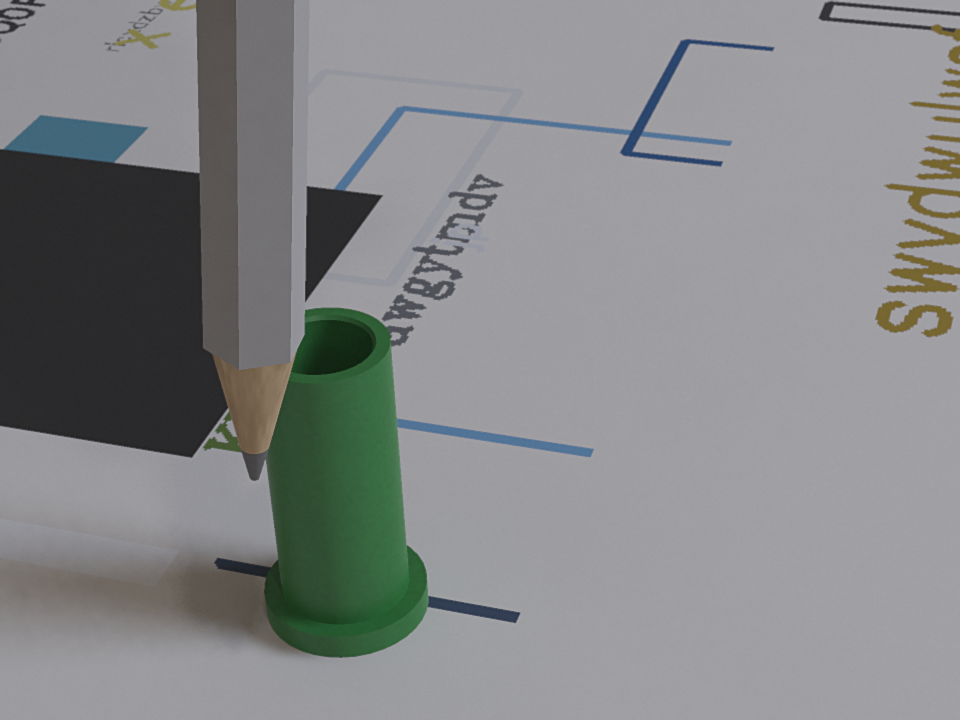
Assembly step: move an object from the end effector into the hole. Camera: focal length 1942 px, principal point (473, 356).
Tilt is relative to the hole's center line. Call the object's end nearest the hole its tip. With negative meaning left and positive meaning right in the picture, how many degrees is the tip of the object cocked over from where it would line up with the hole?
-6°
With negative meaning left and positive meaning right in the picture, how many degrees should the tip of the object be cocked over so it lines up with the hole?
6°
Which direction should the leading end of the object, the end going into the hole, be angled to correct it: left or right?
right
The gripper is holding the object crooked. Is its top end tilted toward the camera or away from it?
toward
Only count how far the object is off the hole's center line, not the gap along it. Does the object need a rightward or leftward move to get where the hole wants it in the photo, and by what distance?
Rightward, 7.9 mm
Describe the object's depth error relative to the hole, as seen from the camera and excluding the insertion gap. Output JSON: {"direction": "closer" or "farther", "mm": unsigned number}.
{"direction": "closer", "mm": 24.5}
